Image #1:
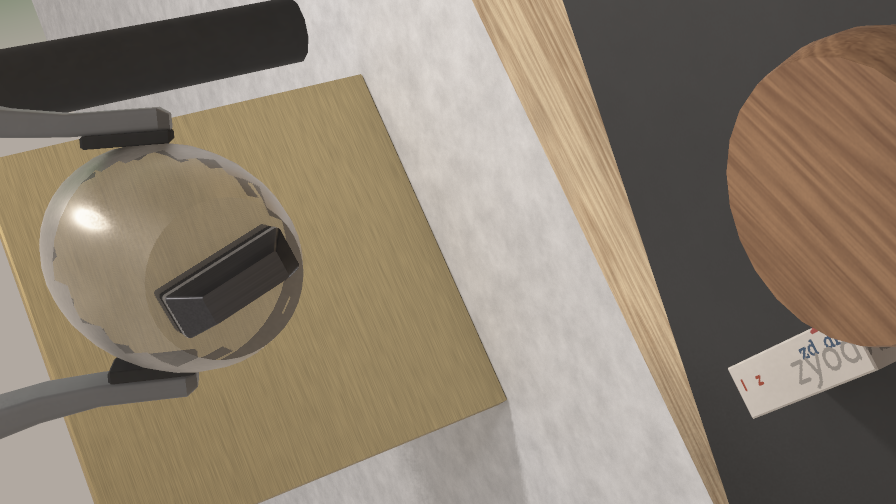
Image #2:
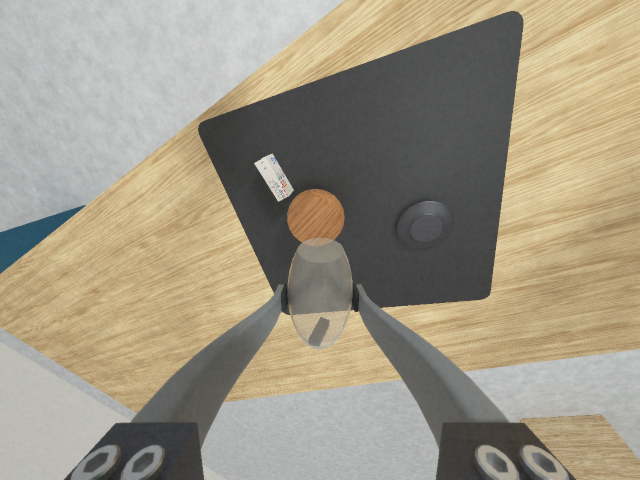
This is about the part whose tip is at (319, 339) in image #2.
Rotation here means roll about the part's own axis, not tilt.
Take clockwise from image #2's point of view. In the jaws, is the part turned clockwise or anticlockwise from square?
Clockwise
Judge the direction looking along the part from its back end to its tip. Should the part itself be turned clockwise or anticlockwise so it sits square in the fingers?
Anticlockwise
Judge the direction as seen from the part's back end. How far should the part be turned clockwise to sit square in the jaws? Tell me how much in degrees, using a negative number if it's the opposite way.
-24
